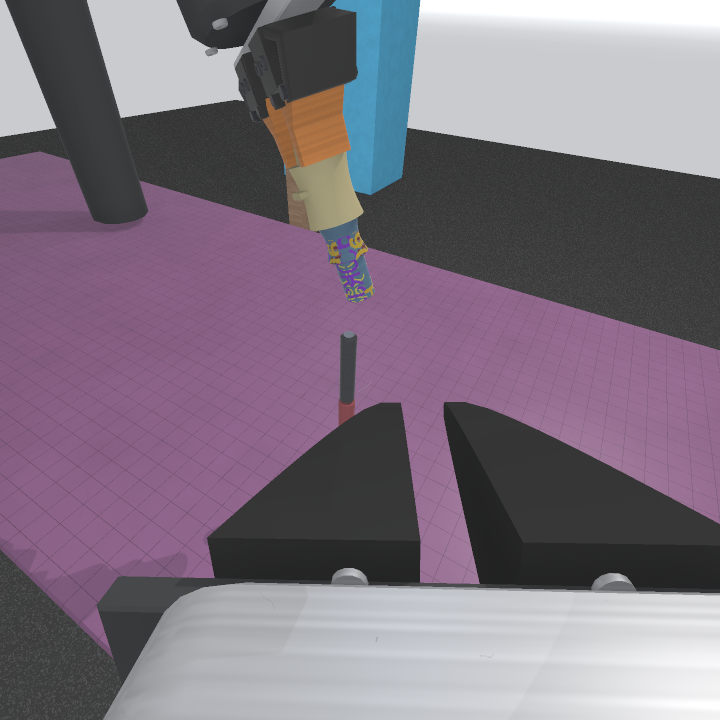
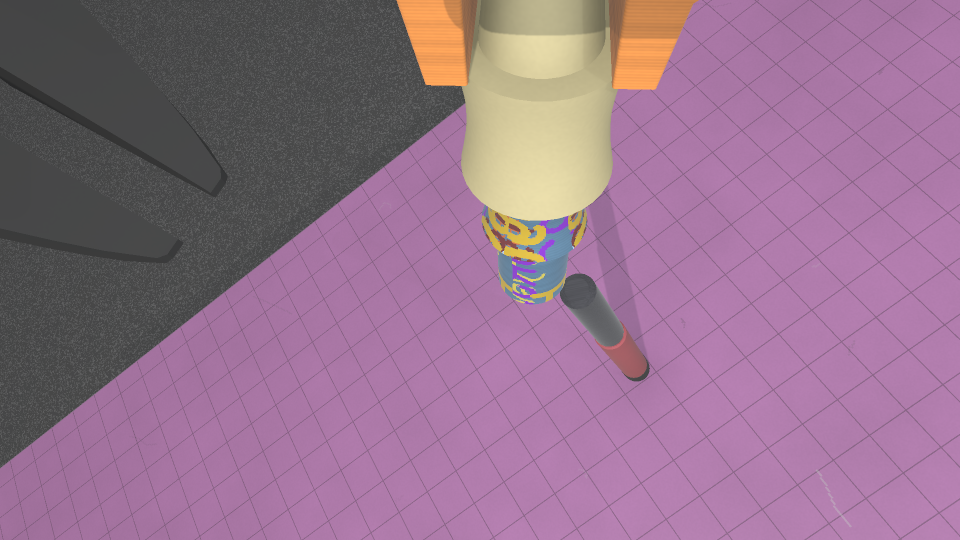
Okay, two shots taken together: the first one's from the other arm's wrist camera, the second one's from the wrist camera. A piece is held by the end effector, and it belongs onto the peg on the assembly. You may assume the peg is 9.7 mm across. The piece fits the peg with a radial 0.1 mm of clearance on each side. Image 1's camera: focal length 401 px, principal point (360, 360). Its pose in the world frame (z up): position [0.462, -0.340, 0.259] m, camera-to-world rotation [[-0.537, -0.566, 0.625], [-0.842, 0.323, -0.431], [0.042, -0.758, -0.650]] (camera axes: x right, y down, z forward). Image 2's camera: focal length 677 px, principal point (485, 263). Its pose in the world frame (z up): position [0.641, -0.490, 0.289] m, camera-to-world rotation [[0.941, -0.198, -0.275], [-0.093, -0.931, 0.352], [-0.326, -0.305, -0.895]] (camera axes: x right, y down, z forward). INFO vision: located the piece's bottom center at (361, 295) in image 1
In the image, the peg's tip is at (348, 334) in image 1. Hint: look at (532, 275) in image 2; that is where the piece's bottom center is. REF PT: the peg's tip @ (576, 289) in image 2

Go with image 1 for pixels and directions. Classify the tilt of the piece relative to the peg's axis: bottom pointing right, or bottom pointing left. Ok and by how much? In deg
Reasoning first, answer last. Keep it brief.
Bottom at (361, 295)
50 mm back along its center line: (329, 196)
If it were straight, that would be at (366, 196)
The difference has a component of 37.3 px left
At about 2.26 px/mm, that's 37.3 / 2.26 = 16.5 mm
Its top leans asin(16.5 / 50) = 19° that way, so its bottom points right
Answer: 19° right
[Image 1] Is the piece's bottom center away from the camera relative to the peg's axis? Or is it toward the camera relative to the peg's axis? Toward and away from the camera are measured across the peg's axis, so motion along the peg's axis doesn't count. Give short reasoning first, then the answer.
Image 1: bottom at (361, 295), peg at (348, 334)
Image 2: bottom at (532, 275), peg at (576, 289)
Let g be the gap along the axis, d the offset away from image 1's camera, and s the offset to the right in image 1
s ≈ 5.7 mm
In image 1 it looks 20.1 mm out along the axis: 0.8 g + 0.6 d - 0.01 s = 20.1
In image 2 it looks 8.4 mm out along the axis: 0.34 g - 0.82 d - 0.46 s = 8.4
Solving: g = 26.9 mm, d = -2.3 mm
Answer: toward
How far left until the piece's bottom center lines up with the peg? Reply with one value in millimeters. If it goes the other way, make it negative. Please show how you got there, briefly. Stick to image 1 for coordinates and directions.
Bottom at (361, 295), peg at (348, 334)
Gap along the axis ≈ 27.0 mm
Pushed straight on, it lands at (358, 337)
Its miss has a component of 10.1 px right
Scale that way ≈ 1.78 px/mm
Offset = 10.1 / 1.78 = 5.7 mm
Answer: 5.7
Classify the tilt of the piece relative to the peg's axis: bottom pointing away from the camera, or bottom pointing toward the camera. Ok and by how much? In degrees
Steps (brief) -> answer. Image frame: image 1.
If it were straight, the piece would be seen about 59° from end-on
It's seen about 68° from end-on
Its top leans 68 - 59 = 9° away from the camera, so its bottom points toward the camera
Answer: 9° toward
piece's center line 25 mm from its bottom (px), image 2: (534, 208)
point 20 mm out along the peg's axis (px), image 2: (558, 266)
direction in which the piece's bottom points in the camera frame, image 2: [0.04, 0.53, 0.85]
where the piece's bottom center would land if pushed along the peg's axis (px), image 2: (559, 305)
